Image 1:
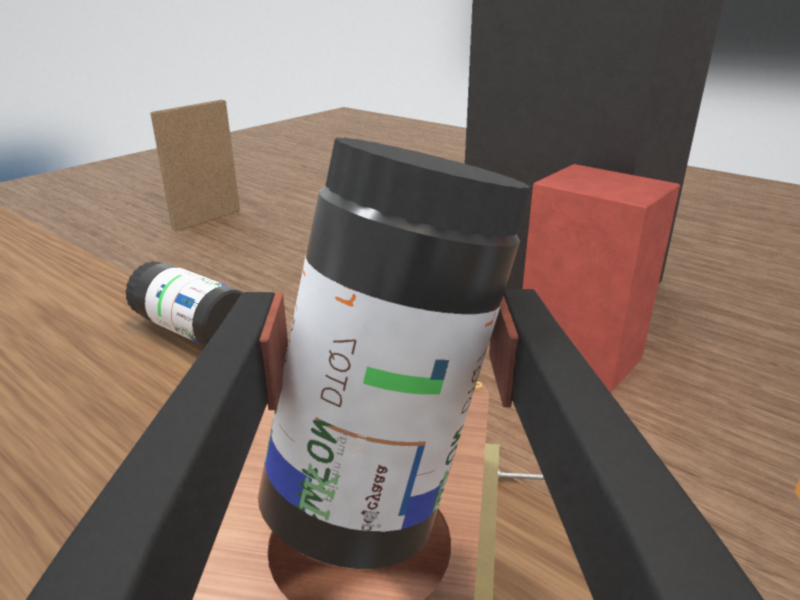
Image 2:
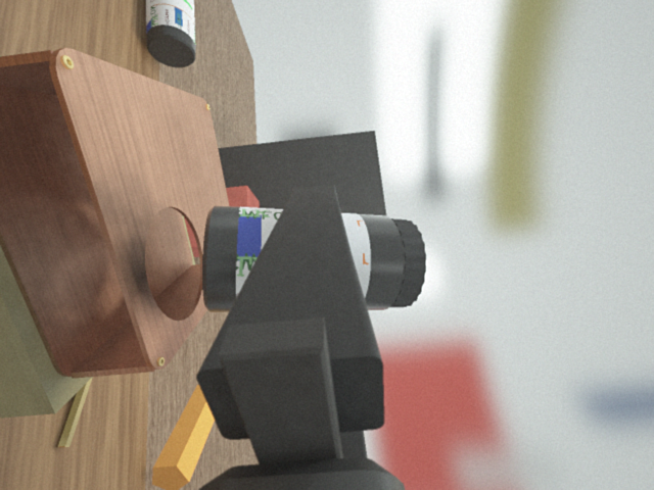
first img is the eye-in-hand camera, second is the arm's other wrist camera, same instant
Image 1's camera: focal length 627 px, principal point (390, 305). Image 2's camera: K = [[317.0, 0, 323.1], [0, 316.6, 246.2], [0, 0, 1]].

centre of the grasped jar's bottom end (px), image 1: (344, 510)
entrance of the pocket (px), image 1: (359, 539)
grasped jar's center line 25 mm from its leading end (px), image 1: (362, 440)
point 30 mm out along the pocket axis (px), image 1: (356, 471)
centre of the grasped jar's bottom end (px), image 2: (209, 258)
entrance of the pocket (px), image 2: (179, 263)
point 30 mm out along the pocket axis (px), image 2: (234, 257)
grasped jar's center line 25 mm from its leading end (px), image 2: (259, 259)
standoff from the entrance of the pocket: 19 mm
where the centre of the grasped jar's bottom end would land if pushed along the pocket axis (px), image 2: (173, 261)
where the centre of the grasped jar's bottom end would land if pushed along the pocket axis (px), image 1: (347, 552)

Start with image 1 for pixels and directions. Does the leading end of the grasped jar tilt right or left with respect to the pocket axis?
left

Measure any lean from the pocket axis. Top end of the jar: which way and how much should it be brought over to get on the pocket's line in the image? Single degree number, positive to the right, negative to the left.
-14.8°

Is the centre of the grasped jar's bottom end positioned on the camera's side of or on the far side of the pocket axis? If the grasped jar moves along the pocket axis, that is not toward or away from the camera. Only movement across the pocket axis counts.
camera's side

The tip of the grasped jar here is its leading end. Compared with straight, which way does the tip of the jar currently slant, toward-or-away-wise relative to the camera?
Toward the camera

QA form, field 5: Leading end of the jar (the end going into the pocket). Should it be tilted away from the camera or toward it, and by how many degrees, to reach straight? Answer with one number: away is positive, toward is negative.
9.2°
